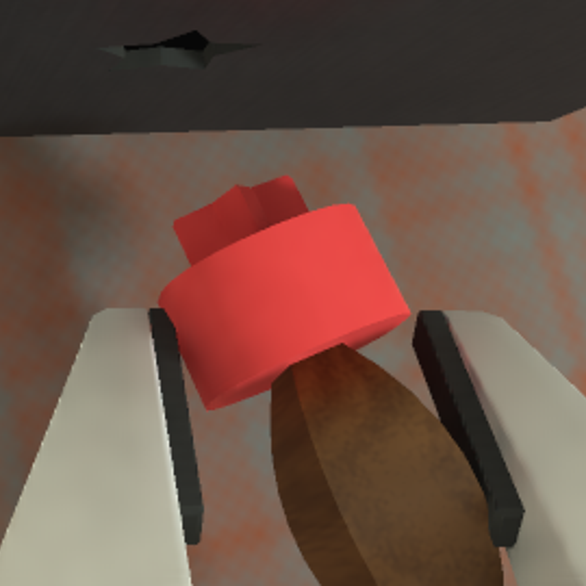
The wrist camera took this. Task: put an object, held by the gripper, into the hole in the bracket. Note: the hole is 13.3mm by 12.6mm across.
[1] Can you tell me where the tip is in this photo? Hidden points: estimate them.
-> [227, 203]

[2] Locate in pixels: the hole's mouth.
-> [173, 53]

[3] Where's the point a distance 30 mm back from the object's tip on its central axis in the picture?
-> [385, 527]

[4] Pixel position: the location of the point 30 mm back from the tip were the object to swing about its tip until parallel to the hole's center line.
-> [259, 553]

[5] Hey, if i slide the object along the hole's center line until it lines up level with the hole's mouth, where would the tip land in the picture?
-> [217, 97]

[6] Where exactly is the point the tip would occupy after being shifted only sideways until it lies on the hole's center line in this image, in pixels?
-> [183, 175]

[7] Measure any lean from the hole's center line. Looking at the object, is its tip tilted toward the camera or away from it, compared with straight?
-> away

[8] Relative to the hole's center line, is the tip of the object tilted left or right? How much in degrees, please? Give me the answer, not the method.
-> Left, 20°

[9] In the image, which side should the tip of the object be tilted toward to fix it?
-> Right

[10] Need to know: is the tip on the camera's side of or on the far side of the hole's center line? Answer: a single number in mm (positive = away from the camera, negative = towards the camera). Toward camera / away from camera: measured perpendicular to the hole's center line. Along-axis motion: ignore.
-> 18

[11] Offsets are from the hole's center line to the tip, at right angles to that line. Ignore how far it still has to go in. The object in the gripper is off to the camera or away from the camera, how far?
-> Away from the camera, 18 mm.

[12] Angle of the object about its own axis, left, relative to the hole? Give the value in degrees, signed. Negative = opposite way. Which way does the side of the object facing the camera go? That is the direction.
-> 7

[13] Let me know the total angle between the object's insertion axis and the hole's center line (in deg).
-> 21°
